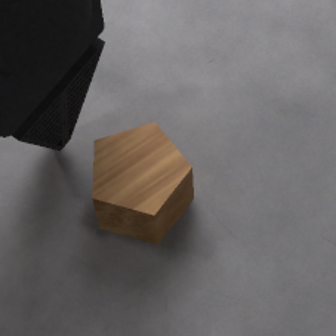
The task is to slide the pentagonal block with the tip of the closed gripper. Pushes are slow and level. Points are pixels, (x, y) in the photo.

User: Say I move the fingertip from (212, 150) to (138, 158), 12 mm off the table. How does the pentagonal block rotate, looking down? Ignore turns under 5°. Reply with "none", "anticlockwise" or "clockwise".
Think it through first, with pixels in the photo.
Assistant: In the photo, it goes mostly left.
The center of mass is at (140, 184). Projected to the push's height, it's at (140, 190).
The push's line passes above the center of mass.
Pushing left, above the center of mass, turns it counterclockwise.
Answer: anticlockwise
